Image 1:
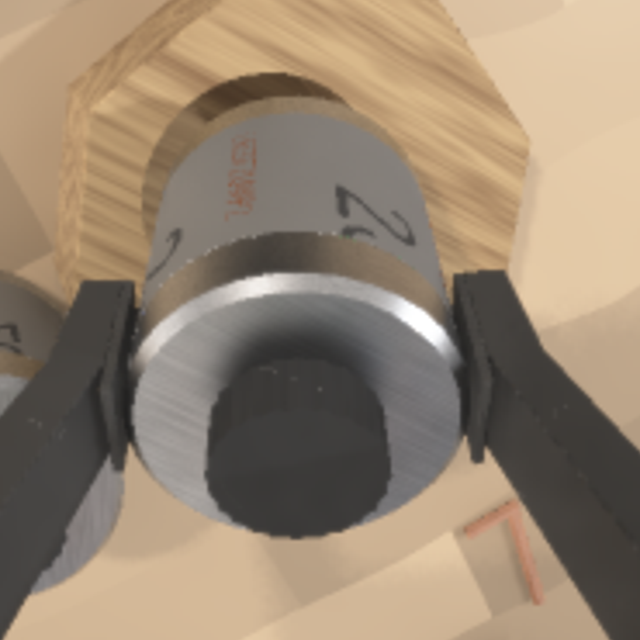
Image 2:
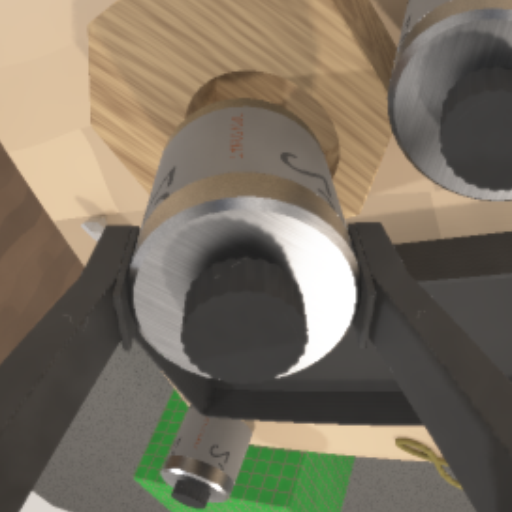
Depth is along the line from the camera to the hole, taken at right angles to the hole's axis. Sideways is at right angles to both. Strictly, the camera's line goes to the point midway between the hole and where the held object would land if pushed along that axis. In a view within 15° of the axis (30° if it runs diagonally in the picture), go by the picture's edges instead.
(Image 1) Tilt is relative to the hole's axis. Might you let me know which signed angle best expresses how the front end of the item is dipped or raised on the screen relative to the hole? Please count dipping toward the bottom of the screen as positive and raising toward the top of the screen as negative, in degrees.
-12.7°
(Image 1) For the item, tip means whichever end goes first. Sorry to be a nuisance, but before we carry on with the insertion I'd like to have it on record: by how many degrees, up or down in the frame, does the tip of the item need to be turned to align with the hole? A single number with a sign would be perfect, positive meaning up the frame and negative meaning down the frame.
-12.7°
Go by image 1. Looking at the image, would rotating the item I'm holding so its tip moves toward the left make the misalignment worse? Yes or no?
No
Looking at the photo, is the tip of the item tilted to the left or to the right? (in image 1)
To the right.
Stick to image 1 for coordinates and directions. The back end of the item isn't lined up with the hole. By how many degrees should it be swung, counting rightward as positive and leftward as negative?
+18.1°
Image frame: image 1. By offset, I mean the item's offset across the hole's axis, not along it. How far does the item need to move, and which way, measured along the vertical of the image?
1.5 mm toward the bottom
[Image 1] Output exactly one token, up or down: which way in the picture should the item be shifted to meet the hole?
down
